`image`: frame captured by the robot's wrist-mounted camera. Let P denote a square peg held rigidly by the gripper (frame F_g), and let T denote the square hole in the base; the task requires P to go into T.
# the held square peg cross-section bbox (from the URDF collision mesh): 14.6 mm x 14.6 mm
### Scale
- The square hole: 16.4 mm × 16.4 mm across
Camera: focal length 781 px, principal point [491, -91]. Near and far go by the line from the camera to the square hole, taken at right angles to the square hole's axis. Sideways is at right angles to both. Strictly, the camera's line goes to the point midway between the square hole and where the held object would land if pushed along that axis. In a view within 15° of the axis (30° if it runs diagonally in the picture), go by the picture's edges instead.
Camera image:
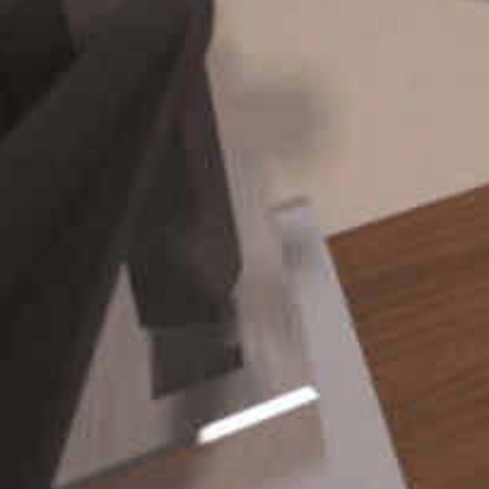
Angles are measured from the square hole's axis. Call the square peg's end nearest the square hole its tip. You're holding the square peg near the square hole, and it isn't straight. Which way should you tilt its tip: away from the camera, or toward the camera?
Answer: away
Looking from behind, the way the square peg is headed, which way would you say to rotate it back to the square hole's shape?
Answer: Counterclockwise.
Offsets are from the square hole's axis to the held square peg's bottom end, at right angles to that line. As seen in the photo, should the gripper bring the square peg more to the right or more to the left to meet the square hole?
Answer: It should bring it more to the left.
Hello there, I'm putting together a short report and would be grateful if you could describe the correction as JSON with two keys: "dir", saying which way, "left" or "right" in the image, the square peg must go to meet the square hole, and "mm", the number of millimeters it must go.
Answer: {"dir": "left", "mm": 1.7}
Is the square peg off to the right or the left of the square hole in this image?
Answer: The right
